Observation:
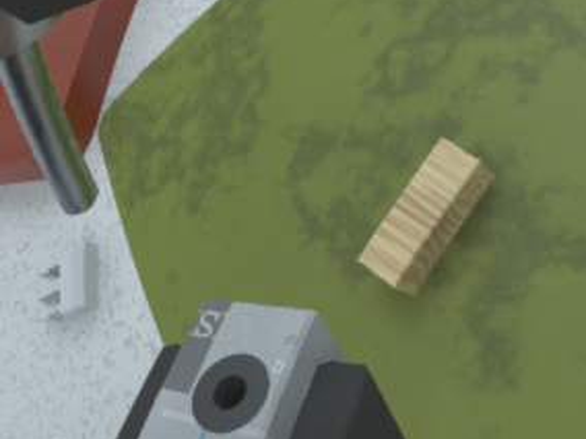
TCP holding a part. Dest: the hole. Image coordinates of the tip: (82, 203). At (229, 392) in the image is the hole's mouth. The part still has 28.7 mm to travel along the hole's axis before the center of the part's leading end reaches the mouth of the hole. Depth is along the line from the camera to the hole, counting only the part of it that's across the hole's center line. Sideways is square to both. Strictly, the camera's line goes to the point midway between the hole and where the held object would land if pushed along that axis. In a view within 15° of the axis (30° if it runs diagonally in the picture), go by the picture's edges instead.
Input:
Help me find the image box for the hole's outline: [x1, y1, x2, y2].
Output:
[212, 375, 247, 410]
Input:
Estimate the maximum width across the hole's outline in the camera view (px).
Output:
39 px
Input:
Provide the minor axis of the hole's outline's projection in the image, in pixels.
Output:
29 px
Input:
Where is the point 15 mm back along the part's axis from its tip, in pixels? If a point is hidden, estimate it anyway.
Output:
(20, 62)
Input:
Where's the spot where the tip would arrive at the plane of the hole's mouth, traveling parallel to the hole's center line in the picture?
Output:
(216, 383)
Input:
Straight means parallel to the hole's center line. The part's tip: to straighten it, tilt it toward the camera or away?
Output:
Toward, by 7°.
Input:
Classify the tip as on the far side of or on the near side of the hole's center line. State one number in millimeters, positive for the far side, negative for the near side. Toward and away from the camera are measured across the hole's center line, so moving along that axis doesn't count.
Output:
+2.5
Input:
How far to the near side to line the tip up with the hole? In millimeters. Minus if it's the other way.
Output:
+2.5
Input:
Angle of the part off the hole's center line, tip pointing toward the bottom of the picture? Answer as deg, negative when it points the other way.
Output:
+6
